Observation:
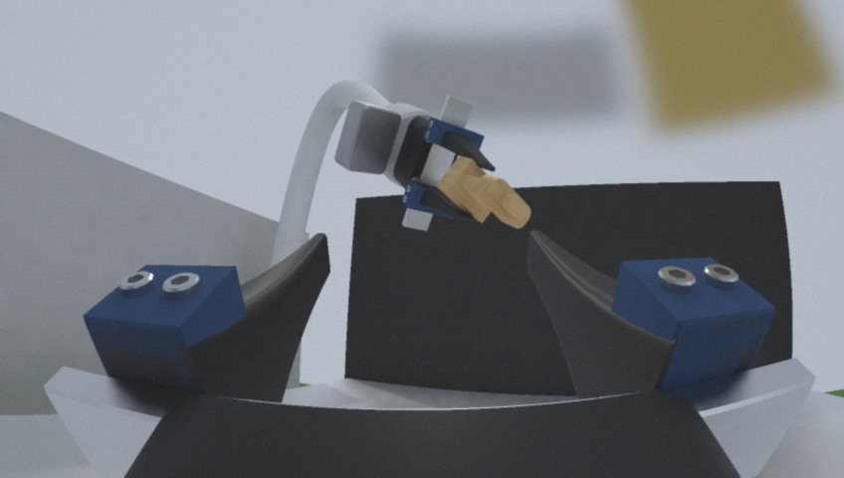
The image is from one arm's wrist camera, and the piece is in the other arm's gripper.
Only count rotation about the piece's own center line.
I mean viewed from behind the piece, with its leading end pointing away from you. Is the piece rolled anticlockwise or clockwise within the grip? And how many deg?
25° anticlockwise
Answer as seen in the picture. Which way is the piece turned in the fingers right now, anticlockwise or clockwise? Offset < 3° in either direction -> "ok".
clockwise
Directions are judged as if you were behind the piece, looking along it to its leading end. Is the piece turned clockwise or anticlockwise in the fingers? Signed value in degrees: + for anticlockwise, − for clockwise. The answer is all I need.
25
